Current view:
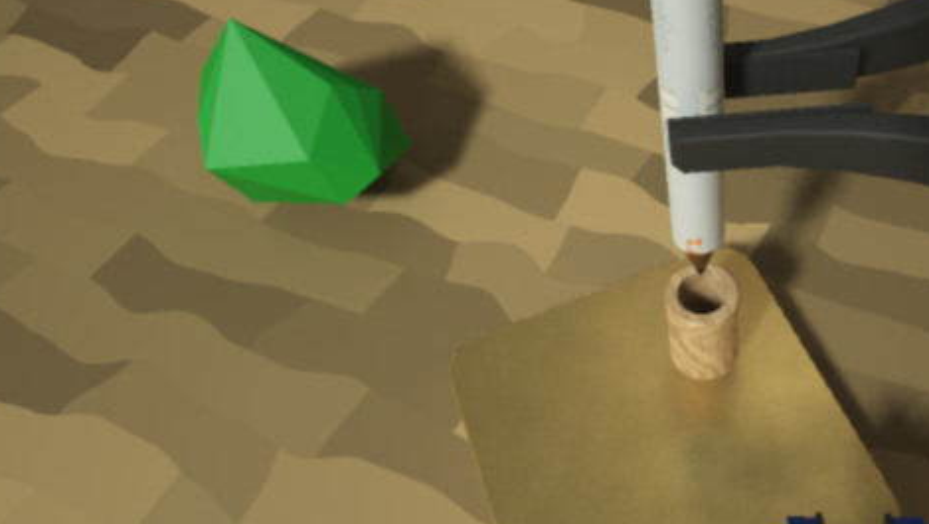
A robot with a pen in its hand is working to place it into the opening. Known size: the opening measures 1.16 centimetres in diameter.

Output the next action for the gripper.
It's lined up and straight, so push it straight in.
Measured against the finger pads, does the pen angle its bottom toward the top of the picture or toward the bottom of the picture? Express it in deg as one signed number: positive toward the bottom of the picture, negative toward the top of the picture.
6
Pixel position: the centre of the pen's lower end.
(700, 272)
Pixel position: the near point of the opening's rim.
(703, 314)
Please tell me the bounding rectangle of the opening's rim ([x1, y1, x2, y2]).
[676, 272, 727, 314]
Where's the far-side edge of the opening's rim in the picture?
(701, 272)
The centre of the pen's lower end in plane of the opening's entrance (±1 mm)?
No
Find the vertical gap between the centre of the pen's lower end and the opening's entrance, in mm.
8 mm
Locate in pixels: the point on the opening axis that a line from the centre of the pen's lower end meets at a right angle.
(701, 271)
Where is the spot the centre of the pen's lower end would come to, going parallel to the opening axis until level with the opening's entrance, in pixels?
(701, 293)
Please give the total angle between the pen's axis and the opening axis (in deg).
0 deg
